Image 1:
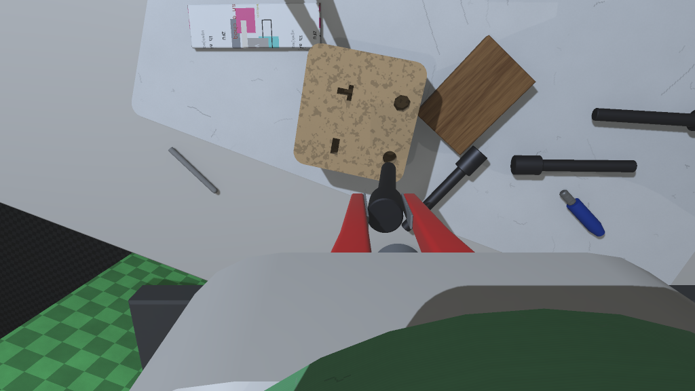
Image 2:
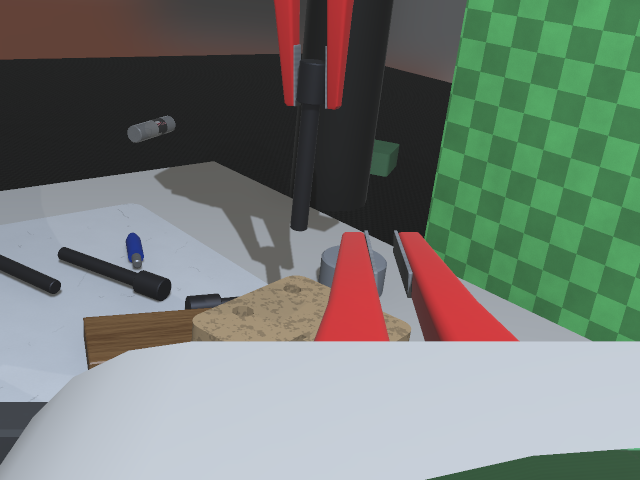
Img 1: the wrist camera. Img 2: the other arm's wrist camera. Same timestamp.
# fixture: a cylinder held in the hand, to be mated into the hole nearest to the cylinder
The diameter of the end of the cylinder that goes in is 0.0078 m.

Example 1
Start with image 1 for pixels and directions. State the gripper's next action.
It's lined up and straight, so slide it straight in.
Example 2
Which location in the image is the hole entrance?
(389, 157)
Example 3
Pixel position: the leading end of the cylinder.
(388, 169)
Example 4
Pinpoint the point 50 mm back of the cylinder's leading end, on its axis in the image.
(386, 196)
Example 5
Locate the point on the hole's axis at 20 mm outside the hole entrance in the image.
(389, 164)
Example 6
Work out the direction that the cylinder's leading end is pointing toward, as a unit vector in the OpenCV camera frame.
[0.12, -0.29, 0.95]
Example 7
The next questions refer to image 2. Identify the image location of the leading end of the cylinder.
(298, 228)
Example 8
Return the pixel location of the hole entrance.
(292, 289)
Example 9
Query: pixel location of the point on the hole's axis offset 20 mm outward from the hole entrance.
(296, 250)
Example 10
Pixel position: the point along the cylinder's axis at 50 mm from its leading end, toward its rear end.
(309, 118)
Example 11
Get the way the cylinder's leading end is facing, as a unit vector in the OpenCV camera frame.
[-0.10, 0.92, 0.37]
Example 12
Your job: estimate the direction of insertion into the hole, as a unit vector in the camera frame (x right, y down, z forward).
[-0.11, 0.92, 0.38]
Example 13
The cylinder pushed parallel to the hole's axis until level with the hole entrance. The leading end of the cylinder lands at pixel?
(292, 289)
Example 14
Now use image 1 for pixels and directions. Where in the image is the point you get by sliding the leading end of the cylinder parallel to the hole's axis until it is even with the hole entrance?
(389, 157)
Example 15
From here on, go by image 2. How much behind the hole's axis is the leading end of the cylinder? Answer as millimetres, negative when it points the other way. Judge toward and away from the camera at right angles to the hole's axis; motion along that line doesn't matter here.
0.0
